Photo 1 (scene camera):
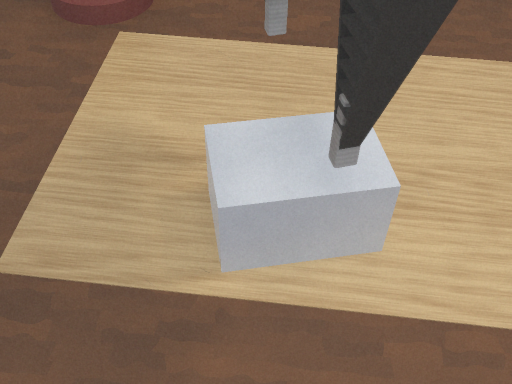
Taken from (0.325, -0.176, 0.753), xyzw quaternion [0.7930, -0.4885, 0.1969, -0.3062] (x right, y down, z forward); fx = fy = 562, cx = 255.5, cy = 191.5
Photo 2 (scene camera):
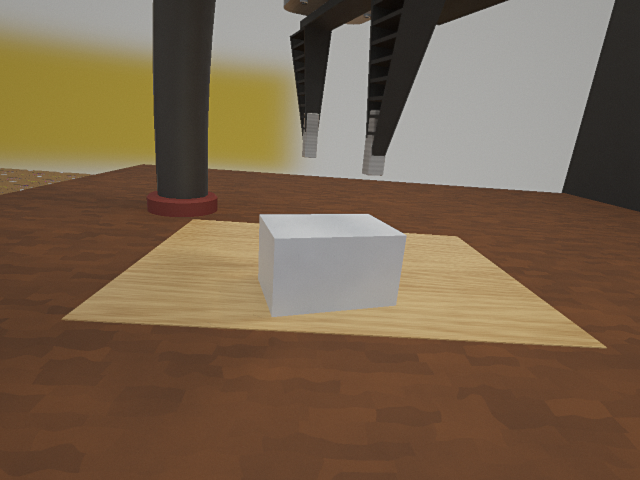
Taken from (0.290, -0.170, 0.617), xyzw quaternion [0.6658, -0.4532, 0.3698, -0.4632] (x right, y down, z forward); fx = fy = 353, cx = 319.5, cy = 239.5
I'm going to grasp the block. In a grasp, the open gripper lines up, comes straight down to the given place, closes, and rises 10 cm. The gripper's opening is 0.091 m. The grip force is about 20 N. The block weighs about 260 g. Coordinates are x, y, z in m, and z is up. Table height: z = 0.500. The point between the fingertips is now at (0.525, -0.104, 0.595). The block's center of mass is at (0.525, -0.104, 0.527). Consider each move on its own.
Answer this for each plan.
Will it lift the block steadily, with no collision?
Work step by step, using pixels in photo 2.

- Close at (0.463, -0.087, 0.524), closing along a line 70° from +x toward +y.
Open fingertips: (220, 268) and (329, 318)
Their height above the table: 0.024 m
Way in: clear.
Between the pads: nothing. They close 0.006 m to the side of it.
Answer: No.

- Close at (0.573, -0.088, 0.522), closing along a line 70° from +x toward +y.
Open fingertips: (287, 232) and (370, 257)
Their height above the table: 0.022 m
Way in: a finger hits the block at (372, 222).
Answer: No.
